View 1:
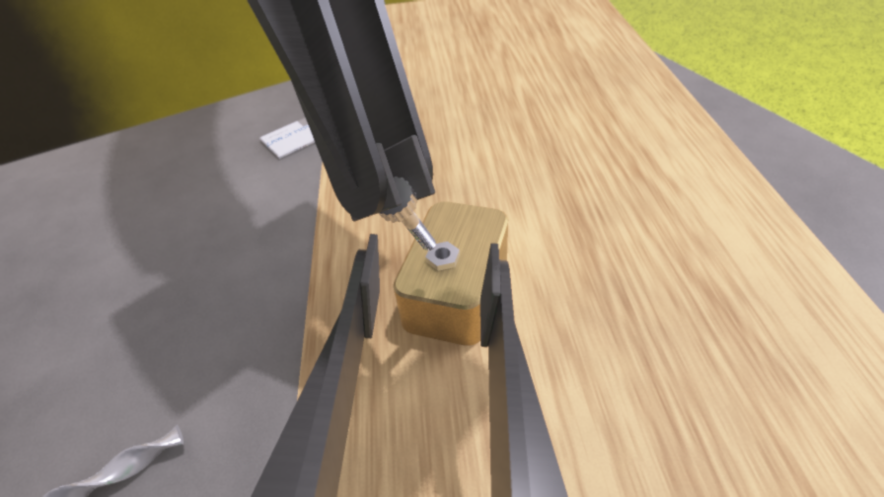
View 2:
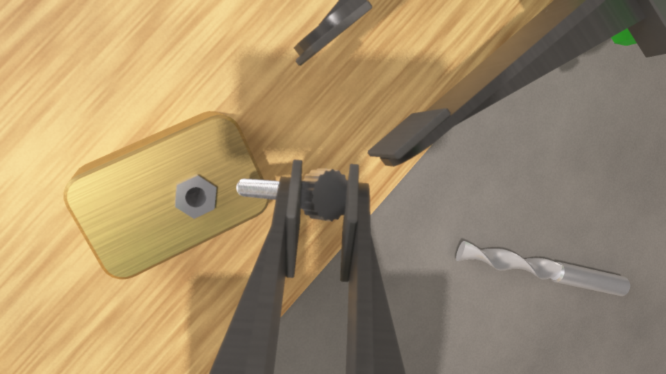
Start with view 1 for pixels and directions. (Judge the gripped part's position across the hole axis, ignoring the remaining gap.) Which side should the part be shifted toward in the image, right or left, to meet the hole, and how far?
Right, 4 mm
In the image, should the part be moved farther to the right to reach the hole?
Yes
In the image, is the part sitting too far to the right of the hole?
No
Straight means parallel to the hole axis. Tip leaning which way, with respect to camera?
Away from the camera.
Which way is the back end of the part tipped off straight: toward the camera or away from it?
The back end is tipped toward the camera.
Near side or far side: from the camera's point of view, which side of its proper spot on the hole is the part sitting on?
Near side
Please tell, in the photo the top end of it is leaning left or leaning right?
left
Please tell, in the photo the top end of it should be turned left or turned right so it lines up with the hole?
right
